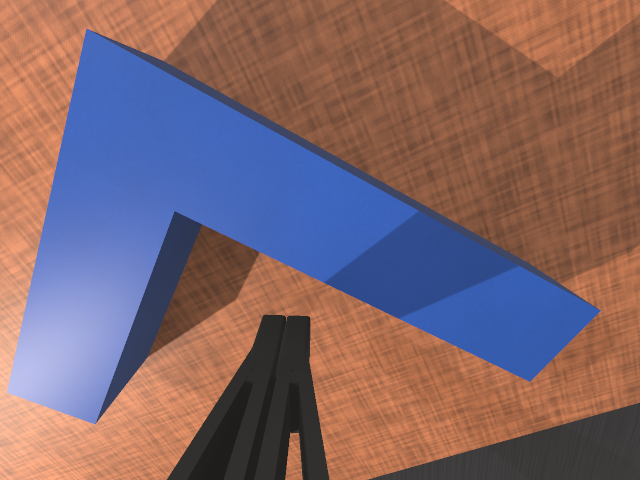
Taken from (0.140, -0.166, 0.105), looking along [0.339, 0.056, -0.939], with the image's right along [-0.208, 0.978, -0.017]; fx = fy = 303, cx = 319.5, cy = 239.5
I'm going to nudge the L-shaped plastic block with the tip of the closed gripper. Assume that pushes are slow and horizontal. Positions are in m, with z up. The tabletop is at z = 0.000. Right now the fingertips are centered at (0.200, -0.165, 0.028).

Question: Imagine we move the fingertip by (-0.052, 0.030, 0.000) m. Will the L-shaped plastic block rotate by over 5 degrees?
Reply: Yes
